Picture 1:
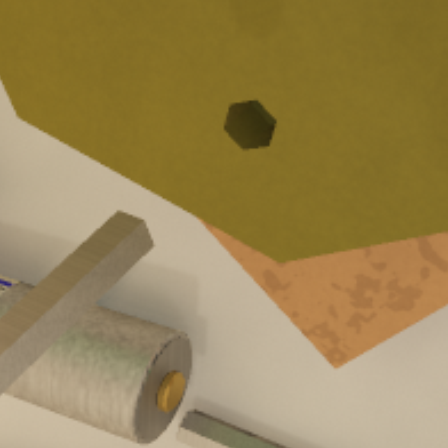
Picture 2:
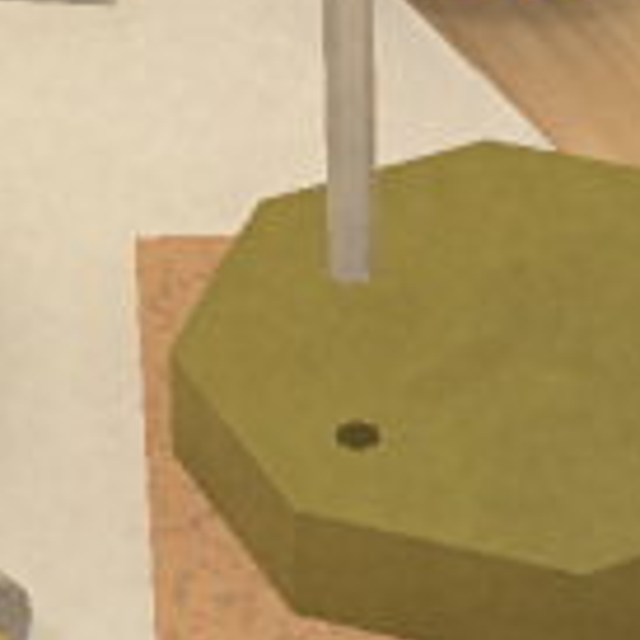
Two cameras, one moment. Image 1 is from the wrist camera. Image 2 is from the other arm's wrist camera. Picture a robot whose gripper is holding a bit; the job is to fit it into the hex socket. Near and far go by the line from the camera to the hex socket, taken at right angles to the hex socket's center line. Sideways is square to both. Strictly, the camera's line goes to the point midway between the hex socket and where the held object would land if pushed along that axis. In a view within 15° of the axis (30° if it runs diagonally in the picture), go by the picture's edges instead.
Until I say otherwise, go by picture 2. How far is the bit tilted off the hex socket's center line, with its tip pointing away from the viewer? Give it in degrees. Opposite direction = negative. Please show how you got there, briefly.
If it were straight, the bit would be seen about 56° from end-on
It's seen about 54° from end-on
Its back end leans 56 - 54 = 2° toward the viewer, so its tip points away from the viewer
Answer: 2

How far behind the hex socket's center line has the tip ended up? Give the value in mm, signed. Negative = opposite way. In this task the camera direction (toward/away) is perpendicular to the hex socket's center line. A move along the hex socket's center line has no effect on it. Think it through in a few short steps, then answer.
Picture 2: tip at (353, 273), hex socket at (358, 435)
Picture 1: tip at (130, 233), hex socket at (249, 125)
Let g be the gap along the axis, d the offset away from picture 2's camera, and s the offset to the right in picture 2
s ≈ -1.0 mm
In picture 2 it looks 15.5 mm out along the axis: 0.79 g + 0.61 d = 15.5
In picture 1 it looks 0.4 mm across the axis (down is positive): -0.99 d + 0.11 s = 0.4
Solving: g = 20.0 mm, d = -0.5 mm
Answer: -0.5
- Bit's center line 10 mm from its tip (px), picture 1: (63, 296)
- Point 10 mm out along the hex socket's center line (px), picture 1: (195, 172)
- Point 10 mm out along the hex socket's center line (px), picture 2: (360, 355)
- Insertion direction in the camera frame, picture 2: [-0.01, 0.67, 0.74]
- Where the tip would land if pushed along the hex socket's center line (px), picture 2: (347, 438)
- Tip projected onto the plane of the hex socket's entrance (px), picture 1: (244, 135)

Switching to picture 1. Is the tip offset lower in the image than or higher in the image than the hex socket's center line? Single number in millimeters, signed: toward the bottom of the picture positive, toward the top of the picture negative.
0.4

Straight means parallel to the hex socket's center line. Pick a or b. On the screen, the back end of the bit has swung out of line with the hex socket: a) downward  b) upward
a

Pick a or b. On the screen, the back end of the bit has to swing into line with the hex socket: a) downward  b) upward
b
